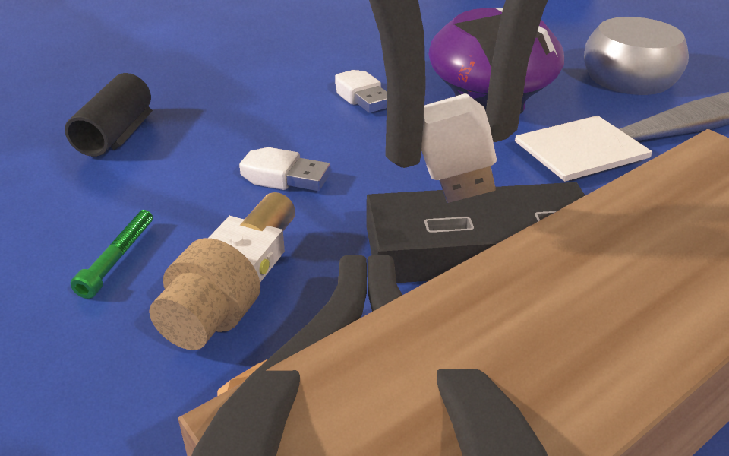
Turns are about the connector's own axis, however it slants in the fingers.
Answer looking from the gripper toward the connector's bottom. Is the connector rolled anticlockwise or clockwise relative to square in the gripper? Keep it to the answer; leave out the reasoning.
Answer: clockwise

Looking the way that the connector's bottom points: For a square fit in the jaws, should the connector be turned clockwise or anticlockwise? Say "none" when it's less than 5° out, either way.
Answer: anticlockwise

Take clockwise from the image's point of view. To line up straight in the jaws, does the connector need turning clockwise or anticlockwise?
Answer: anticlockwise

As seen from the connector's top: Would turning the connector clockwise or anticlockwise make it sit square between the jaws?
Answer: anticlockwise
